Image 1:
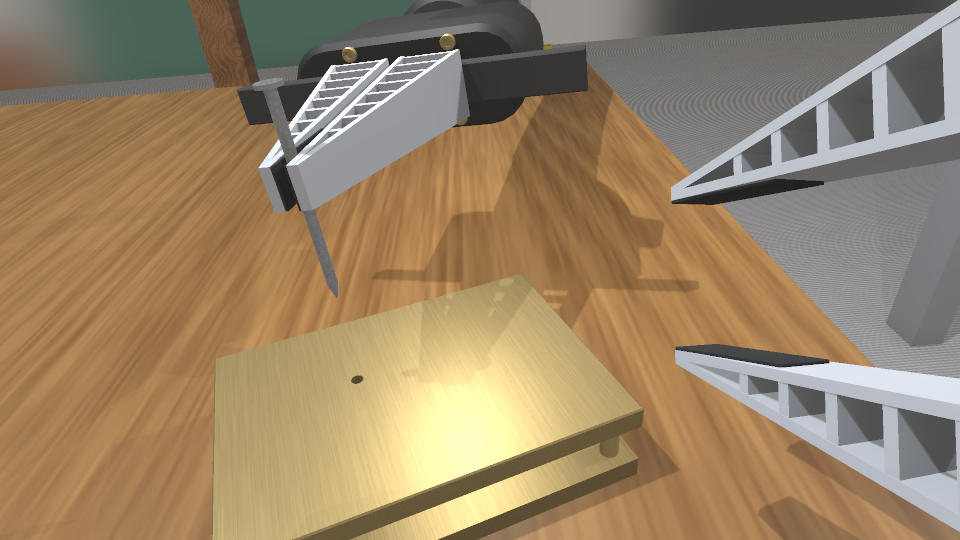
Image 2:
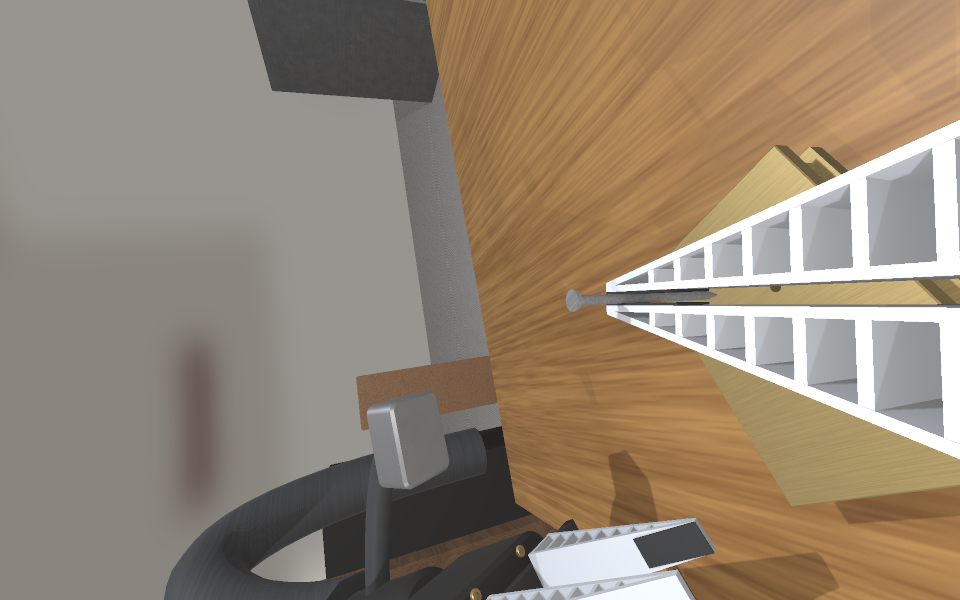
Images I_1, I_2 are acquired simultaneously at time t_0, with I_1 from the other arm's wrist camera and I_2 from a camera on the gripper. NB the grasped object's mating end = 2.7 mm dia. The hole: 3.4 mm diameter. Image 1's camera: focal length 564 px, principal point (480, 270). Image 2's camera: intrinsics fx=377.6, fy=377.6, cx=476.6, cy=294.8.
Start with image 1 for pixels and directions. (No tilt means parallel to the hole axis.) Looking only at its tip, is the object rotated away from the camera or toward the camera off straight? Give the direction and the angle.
Toward the camera, 2°
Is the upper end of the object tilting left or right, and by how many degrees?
Left, 3 degrees
